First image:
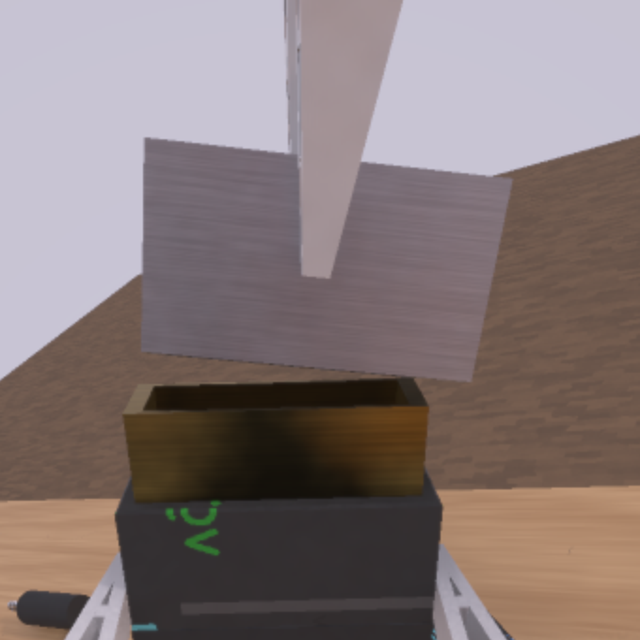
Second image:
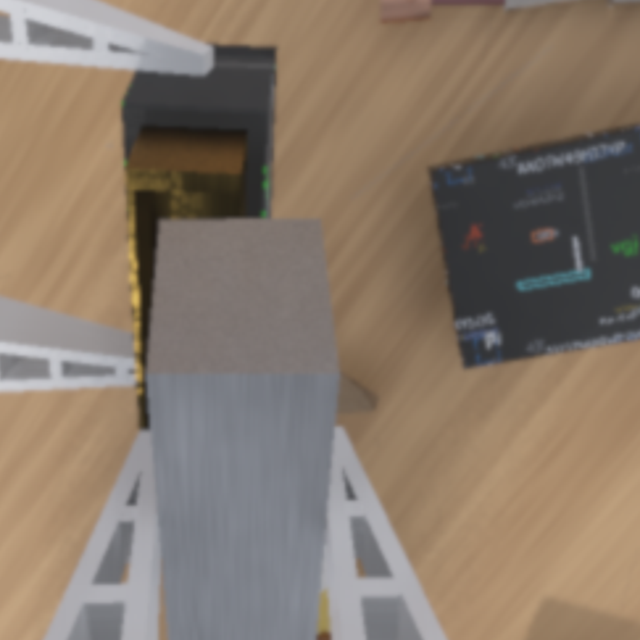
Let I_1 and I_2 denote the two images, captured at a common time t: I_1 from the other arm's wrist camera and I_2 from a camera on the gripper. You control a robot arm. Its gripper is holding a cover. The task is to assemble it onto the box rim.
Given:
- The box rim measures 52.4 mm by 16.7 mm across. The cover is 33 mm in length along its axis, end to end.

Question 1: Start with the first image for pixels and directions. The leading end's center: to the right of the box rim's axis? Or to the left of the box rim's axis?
right
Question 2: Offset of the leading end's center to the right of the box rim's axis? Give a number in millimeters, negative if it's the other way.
6
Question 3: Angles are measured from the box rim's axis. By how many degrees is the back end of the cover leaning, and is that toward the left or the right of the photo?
7°, toward the right.
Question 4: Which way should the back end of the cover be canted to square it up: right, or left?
It should be canted left.
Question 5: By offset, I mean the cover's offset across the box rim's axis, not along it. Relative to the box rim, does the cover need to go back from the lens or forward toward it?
Forward toward the lens, 9 mm.
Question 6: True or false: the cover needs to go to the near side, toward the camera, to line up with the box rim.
True
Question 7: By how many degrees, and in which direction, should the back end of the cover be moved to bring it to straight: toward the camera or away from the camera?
4°, toward the camera
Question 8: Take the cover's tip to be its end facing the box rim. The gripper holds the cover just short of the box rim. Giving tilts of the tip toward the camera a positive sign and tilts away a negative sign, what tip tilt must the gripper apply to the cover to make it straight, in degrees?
-4°
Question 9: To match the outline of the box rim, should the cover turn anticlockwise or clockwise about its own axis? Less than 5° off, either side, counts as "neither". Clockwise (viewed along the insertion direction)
neither
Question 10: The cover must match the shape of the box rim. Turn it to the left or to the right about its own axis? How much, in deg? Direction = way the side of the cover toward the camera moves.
left, 1°
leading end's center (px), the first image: (305, 356)
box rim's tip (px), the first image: (275, 394)
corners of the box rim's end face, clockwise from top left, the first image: (138, 384), (413, 377), (429, 406), (122, 413)
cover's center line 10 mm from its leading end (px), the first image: (311, 300)
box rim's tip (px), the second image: (185, 326)
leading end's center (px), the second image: (240, 374)
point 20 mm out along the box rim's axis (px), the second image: (170, 400)
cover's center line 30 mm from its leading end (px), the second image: (242, 520)
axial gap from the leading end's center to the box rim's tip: 4 mm
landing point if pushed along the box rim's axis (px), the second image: (242, 359)
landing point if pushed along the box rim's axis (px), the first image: (305, 379)
